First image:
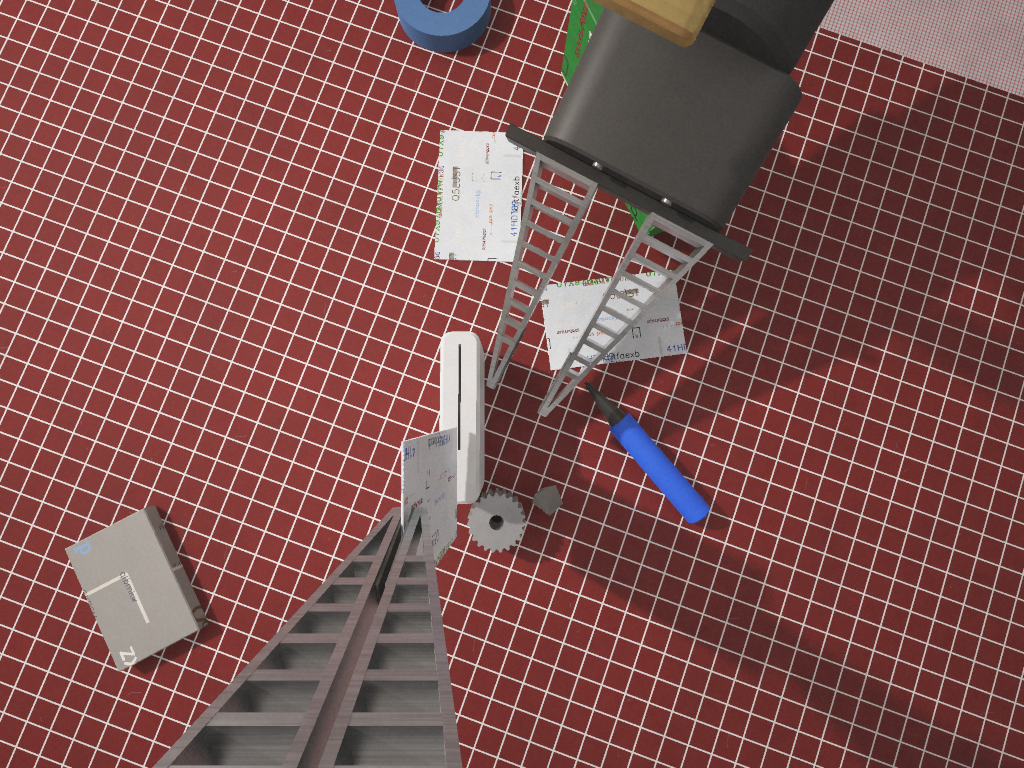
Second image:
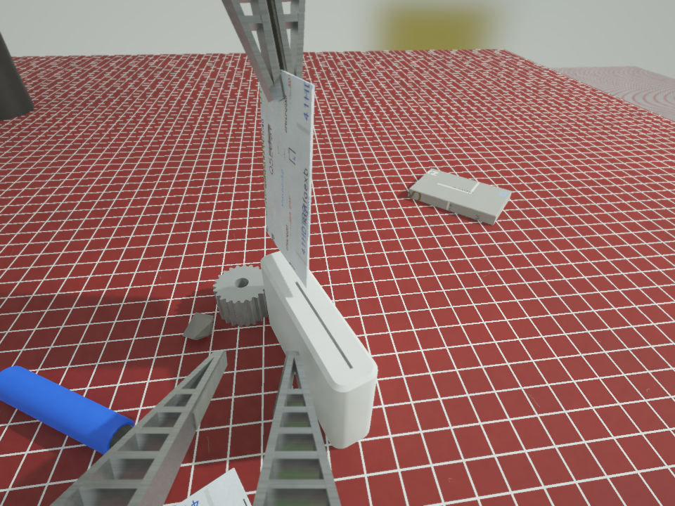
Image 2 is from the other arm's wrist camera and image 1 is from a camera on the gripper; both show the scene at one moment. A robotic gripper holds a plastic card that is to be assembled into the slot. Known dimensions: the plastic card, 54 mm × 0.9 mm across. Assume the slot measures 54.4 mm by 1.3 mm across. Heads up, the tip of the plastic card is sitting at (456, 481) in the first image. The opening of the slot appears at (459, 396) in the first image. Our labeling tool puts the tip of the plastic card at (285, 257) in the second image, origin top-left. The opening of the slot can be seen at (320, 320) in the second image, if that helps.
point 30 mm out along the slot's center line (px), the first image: (452, 392)
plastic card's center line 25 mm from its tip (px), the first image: (445, 490)
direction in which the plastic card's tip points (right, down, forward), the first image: [0.08, 0.04, 1.00]
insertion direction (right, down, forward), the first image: [-0.01, 0.08, 1.00]
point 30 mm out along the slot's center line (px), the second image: (319, 268)
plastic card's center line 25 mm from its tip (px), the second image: (284, 213)
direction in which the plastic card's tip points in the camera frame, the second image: [-0.07, 0.82, 0.57]
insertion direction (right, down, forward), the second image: [-0.01, 0.77, 0.63]
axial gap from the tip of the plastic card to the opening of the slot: 3.9 mm
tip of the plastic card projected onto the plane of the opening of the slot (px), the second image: (285, 262)
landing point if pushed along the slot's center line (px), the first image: (457, 480)

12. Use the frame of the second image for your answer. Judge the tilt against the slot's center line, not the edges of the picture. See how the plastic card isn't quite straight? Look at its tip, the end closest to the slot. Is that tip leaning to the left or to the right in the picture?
Left

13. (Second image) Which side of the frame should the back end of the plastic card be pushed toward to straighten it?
Left

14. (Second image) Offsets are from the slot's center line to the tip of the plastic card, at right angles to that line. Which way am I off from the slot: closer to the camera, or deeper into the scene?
Deeper into the scene.

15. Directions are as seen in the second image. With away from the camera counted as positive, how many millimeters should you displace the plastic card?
-39.9 mm

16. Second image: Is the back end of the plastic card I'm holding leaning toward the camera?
No.

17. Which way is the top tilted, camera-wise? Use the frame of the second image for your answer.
Away from the camera.

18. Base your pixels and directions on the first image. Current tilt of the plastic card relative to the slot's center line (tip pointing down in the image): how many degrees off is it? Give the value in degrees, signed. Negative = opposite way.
-3

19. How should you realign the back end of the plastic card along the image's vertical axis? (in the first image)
Tilt it up
